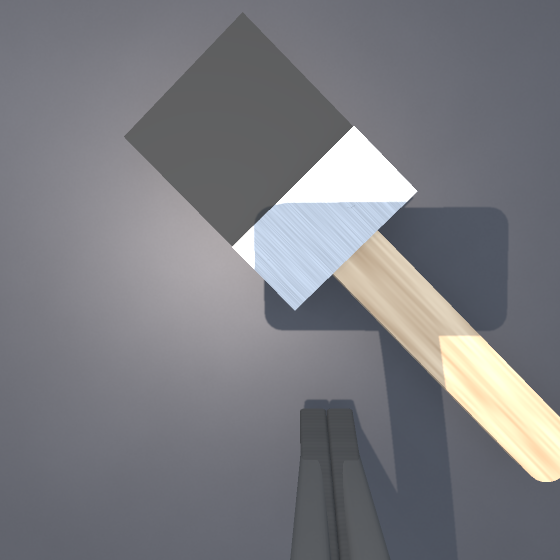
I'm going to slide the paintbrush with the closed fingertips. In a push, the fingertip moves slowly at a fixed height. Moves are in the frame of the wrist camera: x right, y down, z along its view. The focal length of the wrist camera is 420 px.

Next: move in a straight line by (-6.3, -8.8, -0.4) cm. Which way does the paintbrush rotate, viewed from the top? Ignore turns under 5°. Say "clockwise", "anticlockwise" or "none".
none
